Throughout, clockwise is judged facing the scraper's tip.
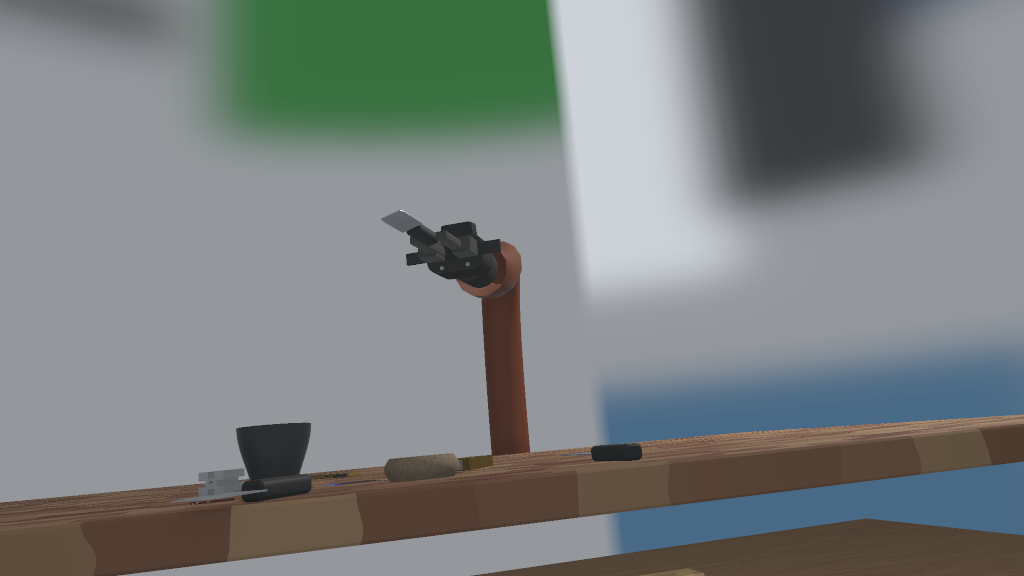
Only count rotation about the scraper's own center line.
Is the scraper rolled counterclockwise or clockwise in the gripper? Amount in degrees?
Counterclockwise, 15°
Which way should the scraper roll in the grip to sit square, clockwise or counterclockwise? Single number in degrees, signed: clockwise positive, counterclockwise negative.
15
